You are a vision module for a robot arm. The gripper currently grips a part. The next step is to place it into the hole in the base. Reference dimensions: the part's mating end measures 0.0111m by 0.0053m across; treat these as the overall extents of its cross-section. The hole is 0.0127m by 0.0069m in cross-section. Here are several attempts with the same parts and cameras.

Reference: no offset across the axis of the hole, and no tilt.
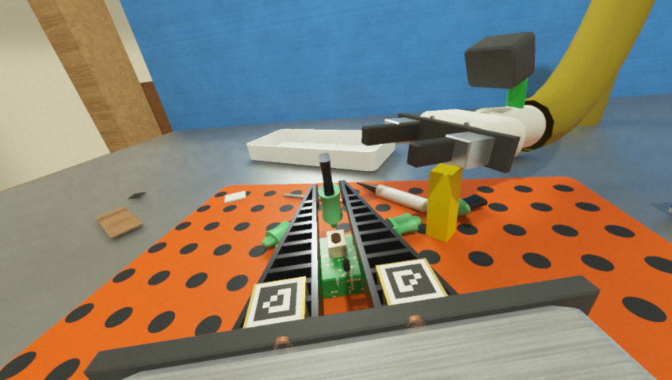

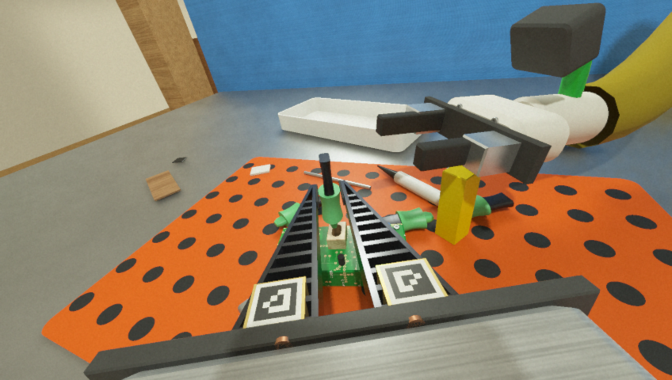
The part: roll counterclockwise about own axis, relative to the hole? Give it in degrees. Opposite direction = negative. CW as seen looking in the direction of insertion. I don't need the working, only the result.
+11.2
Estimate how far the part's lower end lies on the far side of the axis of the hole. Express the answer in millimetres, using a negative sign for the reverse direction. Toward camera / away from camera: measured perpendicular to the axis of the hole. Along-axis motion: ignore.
-4.1
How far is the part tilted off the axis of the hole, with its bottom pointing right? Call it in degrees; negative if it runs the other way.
-1.8
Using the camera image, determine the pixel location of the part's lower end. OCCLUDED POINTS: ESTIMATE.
(334, 225)
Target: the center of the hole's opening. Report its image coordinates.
(336, 230)
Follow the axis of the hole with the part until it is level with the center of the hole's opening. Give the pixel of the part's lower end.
(335, 234)
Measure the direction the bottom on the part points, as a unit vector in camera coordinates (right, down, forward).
[0.12, 0.88, 0.45]

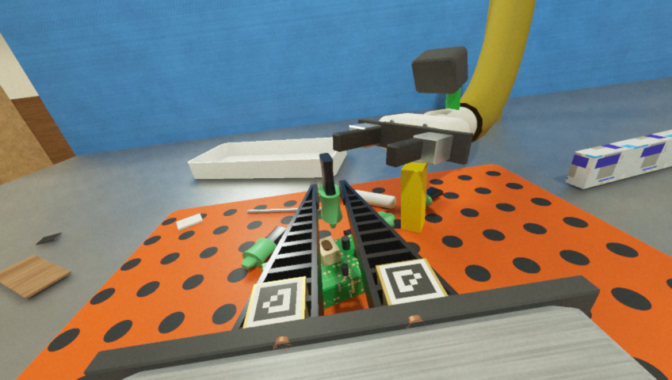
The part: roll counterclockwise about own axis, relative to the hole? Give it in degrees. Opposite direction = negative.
-7.8
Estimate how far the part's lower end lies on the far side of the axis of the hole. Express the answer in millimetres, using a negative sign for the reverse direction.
+1.5
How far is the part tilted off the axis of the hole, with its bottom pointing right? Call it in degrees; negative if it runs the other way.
-2.2
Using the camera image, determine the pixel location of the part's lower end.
(332, 225)
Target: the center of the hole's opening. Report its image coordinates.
(326, 245)
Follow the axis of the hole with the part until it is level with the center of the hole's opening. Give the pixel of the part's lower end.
(335, 242)
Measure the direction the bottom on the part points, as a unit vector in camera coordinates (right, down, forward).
[0.08, 0.89, 0.45]

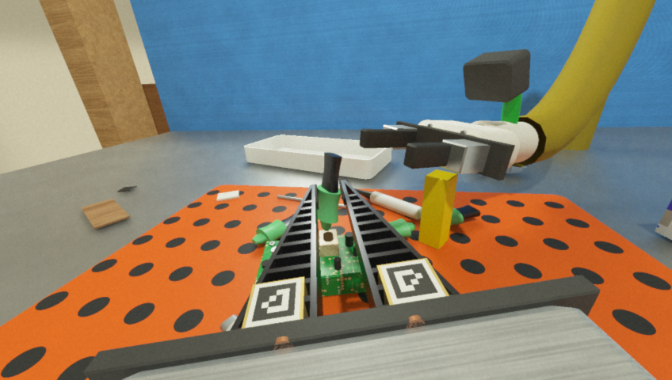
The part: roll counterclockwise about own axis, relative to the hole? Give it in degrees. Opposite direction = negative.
+20.9
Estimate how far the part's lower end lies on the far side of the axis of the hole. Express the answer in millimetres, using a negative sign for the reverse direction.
-3.9
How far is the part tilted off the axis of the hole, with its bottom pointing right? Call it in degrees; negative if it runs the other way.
-9.5
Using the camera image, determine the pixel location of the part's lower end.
(325, 228)
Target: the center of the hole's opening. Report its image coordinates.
(328, 236)
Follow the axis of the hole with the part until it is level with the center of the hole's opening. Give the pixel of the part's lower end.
(326, 240)
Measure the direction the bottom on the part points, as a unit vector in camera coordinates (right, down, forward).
[-0.11, 0.95, 0.28]

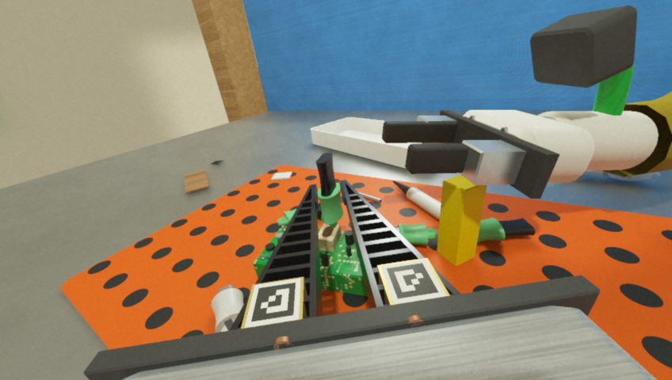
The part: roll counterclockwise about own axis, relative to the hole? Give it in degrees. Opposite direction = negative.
-0.6
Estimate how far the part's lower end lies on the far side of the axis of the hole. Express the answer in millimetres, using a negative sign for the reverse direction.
-1.7
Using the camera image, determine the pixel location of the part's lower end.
(334, 225)
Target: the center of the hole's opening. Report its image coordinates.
(327, 231)
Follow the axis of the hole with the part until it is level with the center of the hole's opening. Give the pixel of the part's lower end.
(335, 231)
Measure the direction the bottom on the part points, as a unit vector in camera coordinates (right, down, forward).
[0.11, 0.87, 0.47]

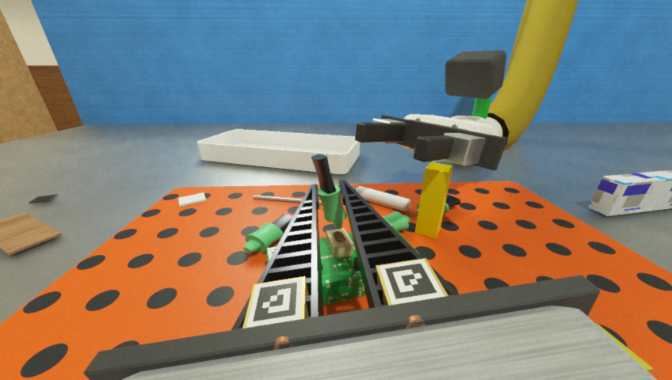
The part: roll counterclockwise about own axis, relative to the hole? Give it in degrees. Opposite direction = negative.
+6.8
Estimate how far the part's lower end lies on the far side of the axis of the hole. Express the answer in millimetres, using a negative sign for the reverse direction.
+6.8
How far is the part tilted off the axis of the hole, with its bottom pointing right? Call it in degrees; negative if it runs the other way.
+14.0
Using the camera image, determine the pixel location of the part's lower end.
(338, 226)
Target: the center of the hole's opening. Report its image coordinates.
(339, 236)
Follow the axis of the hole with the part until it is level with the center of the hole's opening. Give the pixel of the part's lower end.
(338, 230)
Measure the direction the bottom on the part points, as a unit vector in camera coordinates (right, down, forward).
[0.24, 0.90, 0.35]

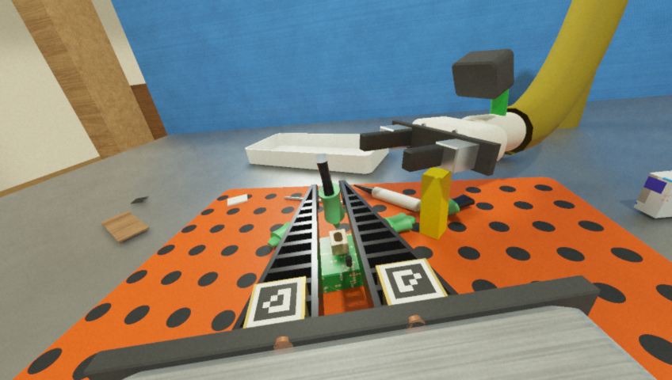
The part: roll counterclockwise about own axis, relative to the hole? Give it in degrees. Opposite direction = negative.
-1.8
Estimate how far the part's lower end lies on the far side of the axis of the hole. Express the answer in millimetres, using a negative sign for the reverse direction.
-13.6
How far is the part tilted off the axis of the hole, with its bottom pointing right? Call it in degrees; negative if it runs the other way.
+4.3
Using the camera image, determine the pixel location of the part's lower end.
(336, 224)
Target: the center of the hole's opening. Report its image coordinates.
(338, 236)
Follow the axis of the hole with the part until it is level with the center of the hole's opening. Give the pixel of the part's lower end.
(340, 248)
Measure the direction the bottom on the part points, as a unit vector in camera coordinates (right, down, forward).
[0.19, 0.87, 0.46]

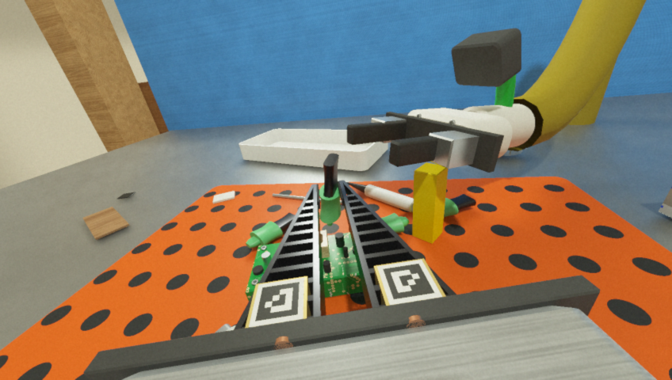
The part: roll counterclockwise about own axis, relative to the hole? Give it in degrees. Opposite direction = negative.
-19.6
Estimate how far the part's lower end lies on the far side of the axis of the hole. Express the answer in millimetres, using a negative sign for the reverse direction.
+5.6
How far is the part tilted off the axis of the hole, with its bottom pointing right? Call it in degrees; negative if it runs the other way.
-6.8
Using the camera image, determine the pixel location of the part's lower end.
(330, 222)
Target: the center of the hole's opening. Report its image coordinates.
(318, 238)
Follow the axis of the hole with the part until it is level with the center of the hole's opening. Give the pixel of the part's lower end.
(331, 231)
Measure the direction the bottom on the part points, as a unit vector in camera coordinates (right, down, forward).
[-0.02, 0.83, 0.56]
